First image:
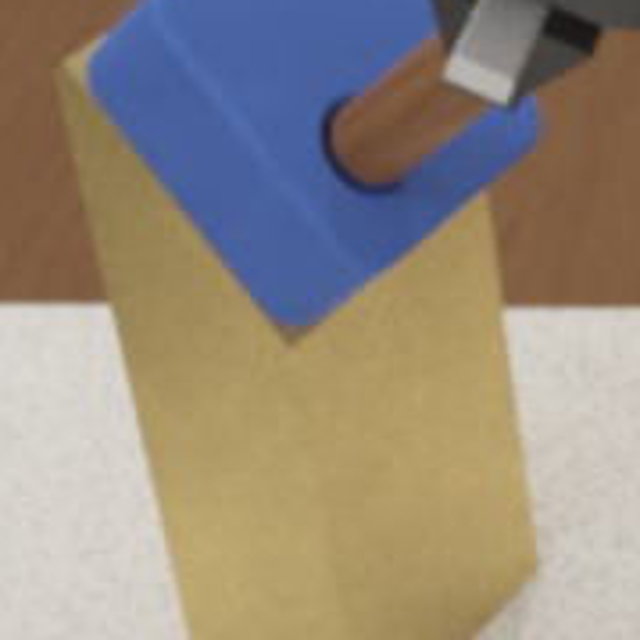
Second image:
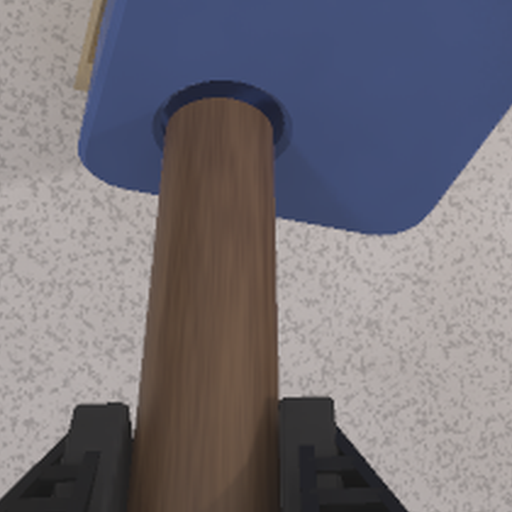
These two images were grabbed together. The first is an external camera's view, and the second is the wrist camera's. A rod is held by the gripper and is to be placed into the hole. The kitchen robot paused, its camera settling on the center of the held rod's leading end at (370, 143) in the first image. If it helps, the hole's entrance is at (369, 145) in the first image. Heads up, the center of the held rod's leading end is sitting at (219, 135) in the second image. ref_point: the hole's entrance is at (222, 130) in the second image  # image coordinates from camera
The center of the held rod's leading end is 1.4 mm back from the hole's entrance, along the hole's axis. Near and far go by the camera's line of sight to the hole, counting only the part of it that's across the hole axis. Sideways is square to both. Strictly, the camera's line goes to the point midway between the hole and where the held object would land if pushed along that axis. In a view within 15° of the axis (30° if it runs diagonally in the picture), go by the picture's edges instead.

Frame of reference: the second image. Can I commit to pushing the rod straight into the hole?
Yes. It's lined up and straight, so guide it straight in.
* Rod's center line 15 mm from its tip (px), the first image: (409, 112)
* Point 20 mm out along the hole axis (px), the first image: (422, 103)
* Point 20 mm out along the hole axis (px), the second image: (219, 233)
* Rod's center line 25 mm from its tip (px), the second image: (214, 269)
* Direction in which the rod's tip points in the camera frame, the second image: [-0.01, -0.69, 0.73]
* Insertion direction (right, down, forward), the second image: [-0.02, -0.69, 0.73]
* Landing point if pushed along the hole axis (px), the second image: (219, 129)
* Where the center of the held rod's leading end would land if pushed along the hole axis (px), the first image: (367, 146)
